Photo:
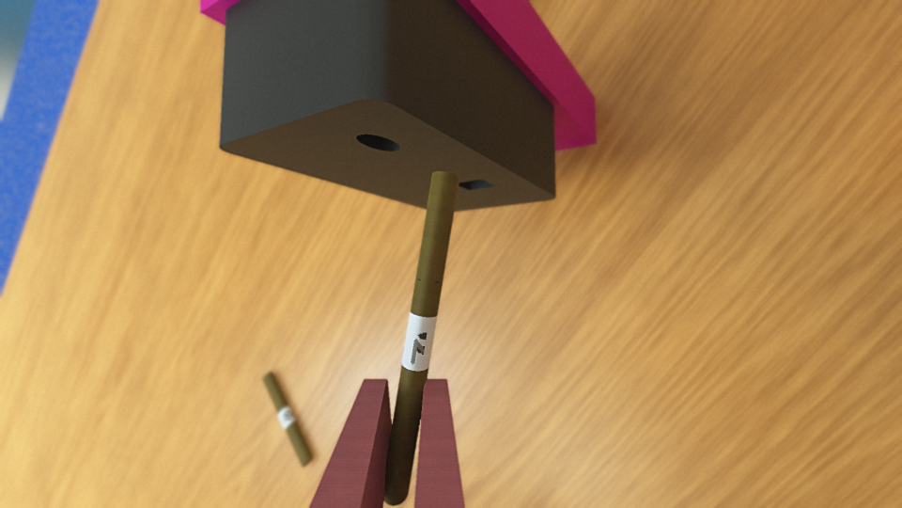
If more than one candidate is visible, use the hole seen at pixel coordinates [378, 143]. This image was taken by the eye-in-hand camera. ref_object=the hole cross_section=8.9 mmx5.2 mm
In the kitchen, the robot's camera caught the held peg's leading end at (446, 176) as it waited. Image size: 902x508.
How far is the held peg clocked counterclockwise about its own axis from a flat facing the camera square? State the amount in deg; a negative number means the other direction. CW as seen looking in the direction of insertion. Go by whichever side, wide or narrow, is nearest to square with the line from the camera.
2
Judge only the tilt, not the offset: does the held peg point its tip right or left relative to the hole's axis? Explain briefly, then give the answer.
Tip at (446, 176)
30 mm back along its center line: (413, 377)
If it were straight, that would be at (445, 385)
The difference has a component of 31.0 px left
At about 6.92 px/mm, that's 31.0 / 6.92 = 4.5 mm
Its back end leans asin(4.5 / 30) = 9° that way, so its tip points right
So: right
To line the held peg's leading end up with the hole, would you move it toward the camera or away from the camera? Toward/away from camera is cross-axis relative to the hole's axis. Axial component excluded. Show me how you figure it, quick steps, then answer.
Tip at (446, 176), hole at (378, 143)
Gap along the axis ≈ 7.2 mm
Pushed straight in, it lands at (446, 128)
Its miss has a component of 16.5 px toward the camera
Scale that way ≈ 2.32 px/mm
Offset = 16.5 / 2.32 = 7.1 mm
So: away
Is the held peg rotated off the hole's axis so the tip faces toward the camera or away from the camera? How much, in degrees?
7 degrees toward
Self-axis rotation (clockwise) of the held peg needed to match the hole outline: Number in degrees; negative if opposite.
-33
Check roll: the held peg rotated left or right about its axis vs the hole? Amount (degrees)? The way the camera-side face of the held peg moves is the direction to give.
33 degrees right
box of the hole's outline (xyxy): [356, 134, 400, 151]
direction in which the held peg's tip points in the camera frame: [0.16, -0.99, -0.02]
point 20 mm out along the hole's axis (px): (377, 266)
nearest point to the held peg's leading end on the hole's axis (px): (378, 186)
